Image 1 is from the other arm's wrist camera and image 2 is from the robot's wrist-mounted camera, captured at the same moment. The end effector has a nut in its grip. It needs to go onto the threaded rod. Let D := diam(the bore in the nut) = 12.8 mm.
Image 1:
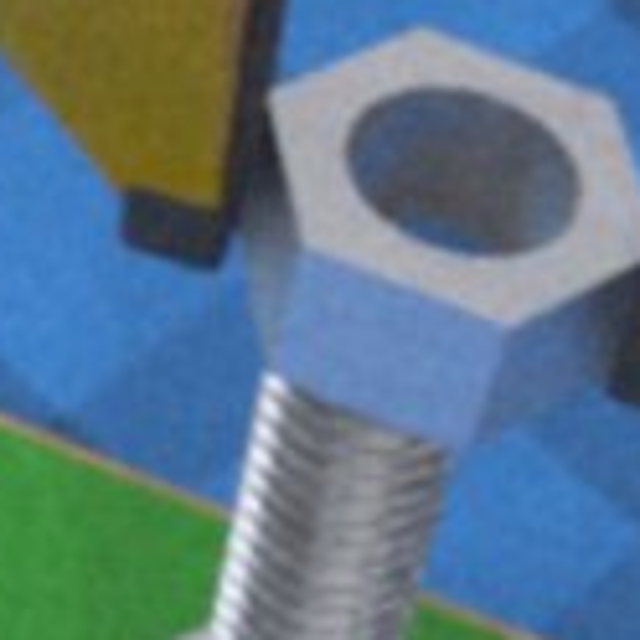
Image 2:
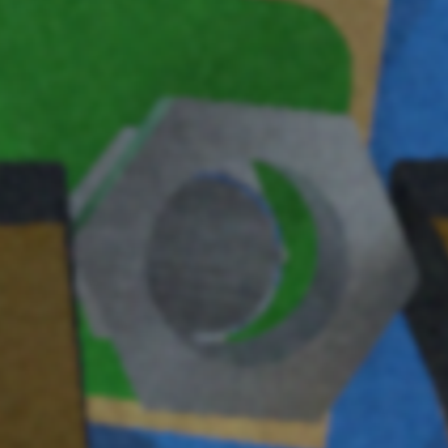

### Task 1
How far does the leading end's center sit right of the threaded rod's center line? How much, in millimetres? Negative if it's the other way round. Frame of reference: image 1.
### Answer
1.8
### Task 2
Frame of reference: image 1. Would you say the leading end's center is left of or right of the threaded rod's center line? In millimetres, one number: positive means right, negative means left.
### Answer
1.8
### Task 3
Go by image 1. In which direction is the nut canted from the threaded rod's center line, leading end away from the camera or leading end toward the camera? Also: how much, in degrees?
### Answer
away, 3 degrees
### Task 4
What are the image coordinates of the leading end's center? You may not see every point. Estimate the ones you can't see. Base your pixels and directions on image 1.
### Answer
(421, 301)
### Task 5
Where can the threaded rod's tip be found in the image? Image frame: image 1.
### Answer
(385, 310)
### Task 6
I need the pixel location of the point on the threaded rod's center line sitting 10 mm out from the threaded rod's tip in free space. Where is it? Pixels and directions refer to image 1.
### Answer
(419, 172)
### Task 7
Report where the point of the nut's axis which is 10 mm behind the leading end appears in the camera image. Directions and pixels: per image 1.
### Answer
(462, 172)
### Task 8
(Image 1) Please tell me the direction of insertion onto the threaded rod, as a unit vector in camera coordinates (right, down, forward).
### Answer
[-0.15, 0.74, 0.65]
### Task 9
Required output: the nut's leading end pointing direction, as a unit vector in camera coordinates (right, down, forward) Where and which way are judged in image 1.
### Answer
[-0.18, 0.70, 0.69]
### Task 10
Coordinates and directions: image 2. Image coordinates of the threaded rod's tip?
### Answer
(199, 256)
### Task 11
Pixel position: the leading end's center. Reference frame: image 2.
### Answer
(226, 248)
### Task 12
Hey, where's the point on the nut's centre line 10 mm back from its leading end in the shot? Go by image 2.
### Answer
(248, 262)
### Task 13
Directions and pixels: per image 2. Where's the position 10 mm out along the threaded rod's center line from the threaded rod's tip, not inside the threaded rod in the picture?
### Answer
(211, 262)
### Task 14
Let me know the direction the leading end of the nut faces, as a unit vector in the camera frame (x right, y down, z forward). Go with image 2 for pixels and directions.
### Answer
[-0.16, -0.03, 0.99]
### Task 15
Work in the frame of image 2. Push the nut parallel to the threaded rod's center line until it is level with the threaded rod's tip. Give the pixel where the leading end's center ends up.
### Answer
(225, 247)
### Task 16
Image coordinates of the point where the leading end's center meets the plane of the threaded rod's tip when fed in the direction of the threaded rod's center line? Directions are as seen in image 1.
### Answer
(418, 312)
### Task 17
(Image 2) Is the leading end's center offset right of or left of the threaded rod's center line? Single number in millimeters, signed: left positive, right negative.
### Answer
-1.7
